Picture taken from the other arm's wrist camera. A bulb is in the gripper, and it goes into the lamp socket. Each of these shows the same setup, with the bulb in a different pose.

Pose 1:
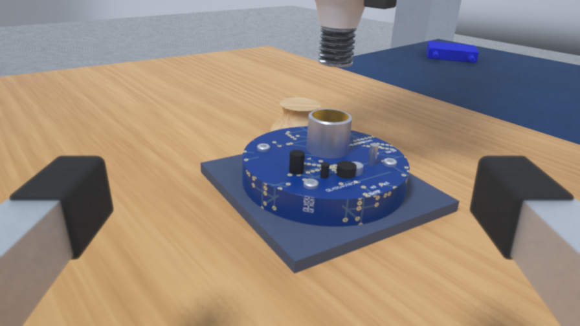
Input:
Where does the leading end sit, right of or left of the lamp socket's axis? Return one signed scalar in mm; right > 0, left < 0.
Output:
0.0

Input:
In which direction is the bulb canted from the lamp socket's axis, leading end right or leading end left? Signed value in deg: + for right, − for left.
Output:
0.0

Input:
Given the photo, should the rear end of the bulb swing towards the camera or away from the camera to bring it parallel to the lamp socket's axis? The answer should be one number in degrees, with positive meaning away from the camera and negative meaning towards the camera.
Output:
0.0

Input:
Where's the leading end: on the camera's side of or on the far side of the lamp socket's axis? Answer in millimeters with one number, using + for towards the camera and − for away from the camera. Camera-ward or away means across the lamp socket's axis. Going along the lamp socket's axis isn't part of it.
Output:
0.0
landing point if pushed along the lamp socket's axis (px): [330, 115]
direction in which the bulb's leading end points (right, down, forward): [-0.05, 0.90, 0.44]

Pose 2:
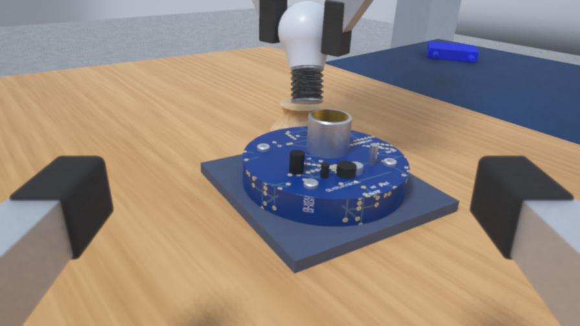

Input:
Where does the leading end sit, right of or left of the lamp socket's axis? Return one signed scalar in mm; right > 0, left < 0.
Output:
-9.8

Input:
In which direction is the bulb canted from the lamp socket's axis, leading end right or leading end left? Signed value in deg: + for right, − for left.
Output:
4.8

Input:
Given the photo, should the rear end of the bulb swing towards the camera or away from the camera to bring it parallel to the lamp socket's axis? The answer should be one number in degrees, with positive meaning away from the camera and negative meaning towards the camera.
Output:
-25.0

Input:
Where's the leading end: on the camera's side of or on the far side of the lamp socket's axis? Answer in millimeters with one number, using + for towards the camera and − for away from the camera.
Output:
-3.4
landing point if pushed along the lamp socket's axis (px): [306, 111]
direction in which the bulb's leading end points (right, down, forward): [0.01, 1.00, 0.02]

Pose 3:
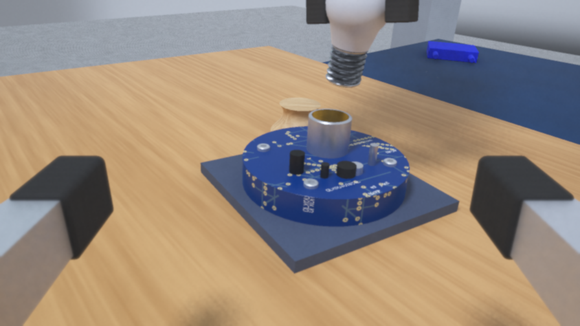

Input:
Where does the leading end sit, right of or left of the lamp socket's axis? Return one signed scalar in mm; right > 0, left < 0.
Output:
3.6

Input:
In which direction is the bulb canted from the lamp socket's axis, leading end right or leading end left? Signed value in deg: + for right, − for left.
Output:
-5.7

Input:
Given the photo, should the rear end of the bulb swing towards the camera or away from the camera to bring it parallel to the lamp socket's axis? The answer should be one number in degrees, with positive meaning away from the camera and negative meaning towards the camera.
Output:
7.2

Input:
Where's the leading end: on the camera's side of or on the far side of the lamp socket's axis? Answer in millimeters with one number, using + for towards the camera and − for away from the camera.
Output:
2.1
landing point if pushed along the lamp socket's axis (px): [339, 118]
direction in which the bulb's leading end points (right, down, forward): [-0.13, 0.82, 0.56]

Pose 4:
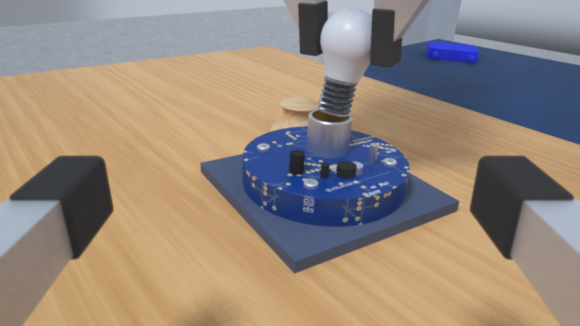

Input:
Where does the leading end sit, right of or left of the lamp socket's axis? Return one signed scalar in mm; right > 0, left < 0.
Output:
1.0

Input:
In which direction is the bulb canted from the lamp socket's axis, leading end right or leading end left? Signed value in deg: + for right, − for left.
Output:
-8.3

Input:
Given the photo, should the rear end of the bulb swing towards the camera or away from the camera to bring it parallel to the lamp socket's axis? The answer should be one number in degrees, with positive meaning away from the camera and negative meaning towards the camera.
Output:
-5.7

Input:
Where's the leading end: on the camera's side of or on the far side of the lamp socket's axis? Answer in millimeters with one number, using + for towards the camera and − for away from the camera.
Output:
-1.2
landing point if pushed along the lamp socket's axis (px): [332, 114]
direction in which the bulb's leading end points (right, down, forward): [-0.20, 0.91, 0.36]

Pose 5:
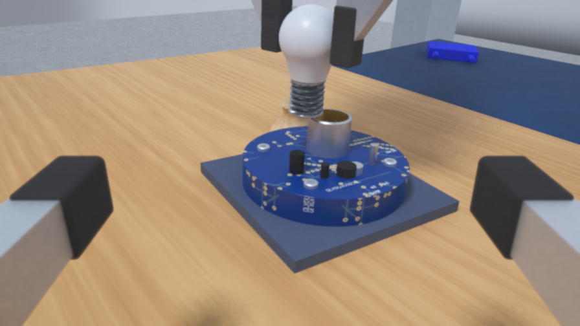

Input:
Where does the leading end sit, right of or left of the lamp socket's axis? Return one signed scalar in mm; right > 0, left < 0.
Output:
-9.9

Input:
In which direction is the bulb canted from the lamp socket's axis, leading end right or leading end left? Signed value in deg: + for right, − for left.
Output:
0.0

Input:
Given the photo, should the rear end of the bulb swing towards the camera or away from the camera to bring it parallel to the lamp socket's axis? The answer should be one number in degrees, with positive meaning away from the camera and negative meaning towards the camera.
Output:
0.0

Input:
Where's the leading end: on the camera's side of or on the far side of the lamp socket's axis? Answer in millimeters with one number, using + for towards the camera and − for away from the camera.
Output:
4.1
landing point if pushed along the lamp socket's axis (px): [305, 117]
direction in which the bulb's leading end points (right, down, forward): [-0.05, 0.90, 0.44]

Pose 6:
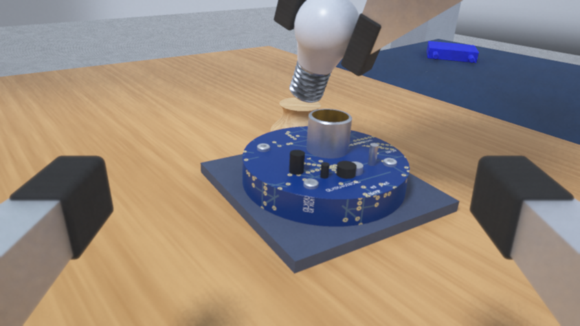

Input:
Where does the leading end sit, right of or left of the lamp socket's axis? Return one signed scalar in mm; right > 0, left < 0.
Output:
-10.5

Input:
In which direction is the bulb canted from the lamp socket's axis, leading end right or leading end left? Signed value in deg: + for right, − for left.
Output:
-12.9

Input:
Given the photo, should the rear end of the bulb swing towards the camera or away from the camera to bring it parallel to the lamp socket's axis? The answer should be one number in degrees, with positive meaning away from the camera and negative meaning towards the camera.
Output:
18.6
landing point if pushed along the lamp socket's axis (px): [304, 114]
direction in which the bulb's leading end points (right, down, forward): [-0.24, 0.67, 0.70]

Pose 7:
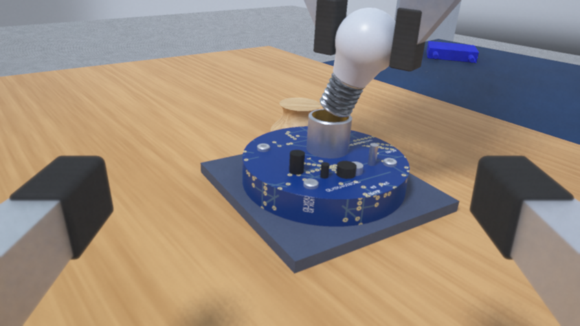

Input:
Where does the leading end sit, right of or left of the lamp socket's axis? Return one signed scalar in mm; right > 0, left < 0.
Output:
1.5

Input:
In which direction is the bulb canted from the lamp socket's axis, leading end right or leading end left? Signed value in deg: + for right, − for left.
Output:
-19.1

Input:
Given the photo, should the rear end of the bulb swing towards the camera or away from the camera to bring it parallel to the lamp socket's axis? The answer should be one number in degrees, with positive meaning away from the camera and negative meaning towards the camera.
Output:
8.0

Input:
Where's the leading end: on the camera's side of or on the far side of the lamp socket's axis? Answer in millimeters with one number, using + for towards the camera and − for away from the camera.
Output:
1.8
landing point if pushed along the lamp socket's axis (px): [334, 117]
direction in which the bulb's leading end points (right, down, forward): [-0.35, 0.75, 0.56]

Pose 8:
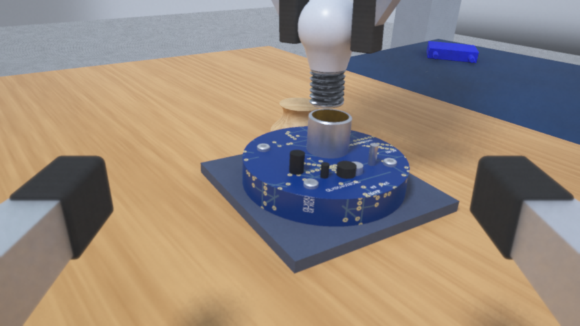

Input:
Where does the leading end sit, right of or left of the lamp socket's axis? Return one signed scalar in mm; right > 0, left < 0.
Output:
-2.0

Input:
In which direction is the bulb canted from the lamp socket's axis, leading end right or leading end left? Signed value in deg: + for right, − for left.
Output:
2.6

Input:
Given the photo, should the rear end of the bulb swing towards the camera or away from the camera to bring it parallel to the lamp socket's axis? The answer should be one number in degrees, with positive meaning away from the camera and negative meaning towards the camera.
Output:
-1.6

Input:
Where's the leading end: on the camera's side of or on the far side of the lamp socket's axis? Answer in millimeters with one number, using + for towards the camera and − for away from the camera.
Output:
2.8
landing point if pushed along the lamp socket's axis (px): [325, 117]
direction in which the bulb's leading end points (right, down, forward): [-0.01, 0.91, 0.41]
